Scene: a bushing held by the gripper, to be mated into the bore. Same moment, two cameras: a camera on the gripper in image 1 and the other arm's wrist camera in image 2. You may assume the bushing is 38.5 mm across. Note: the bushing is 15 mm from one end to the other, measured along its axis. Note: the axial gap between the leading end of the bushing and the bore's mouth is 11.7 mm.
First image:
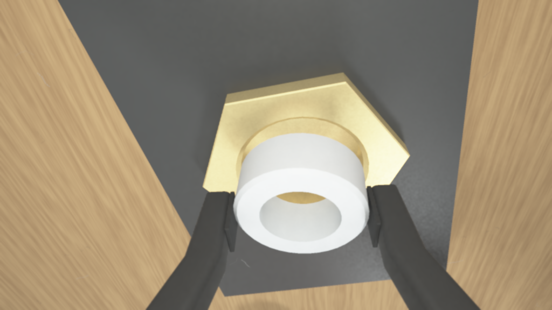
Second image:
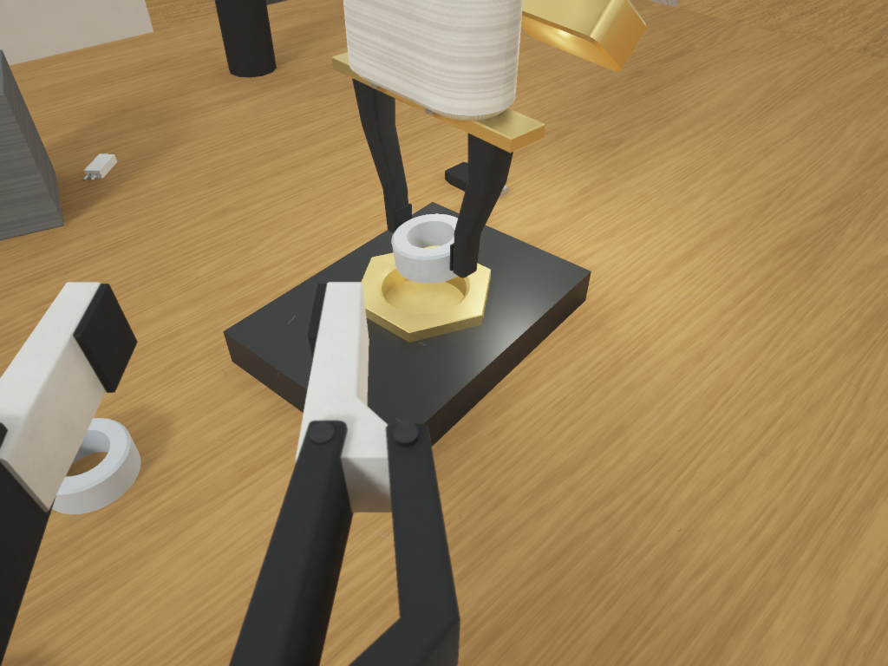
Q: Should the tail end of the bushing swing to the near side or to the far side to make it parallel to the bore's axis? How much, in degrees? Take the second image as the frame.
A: 0°

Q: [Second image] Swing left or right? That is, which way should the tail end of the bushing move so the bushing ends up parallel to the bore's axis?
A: Right

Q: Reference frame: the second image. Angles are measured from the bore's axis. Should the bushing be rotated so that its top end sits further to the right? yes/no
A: yes

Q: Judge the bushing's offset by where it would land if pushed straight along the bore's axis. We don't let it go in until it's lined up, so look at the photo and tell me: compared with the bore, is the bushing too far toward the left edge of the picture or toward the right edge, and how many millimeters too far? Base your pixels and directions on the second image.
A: Toward the right edge, 5 mm

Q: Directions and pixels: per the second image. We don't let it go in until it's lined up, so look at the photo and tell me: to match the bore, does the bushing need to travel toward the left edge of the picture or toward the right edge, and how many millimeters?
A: Toward the left edge, 5 mm

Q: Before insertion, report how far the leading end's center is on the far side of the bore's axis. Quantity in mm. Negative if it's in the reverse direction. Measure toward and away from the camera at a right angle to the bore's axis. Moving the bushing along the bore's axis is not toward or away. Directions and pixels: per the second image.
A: +5

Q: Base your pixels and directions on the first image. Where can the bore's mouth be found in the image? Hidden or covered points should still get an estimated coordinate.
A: (302, 172)

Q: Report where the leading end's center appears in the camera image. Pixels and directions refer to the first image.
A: (301, 180)

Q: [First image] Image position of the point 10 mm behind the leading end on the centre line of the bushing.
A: (300, 205)

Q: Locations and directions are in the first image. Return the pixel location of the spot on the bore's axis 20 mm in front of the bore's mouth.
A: (304, 215)

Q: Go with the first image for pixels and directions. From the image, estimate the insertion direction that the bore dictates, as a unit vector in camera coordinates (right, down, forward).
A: [0.02, -0.62, 0.78]

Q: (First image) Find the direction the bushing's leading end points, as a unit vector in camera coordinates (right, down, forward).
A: [0.08, -0.69, 0.72]

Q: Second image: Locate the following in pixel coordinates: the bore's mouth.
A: (424, 284)

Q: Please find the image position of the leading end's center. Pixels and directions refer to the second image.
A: (434, 259)

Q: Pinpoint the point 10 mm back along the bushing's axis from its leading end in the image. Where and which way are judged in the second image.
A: (431, 242)

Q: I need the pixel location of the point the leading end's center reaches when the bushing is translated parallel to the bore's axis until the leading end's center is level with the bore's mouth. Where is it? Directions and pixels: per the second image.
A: (434, 278)

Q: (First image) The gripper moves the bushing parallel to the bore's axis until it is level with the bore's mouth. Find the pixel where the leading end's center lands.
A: (300, 156)
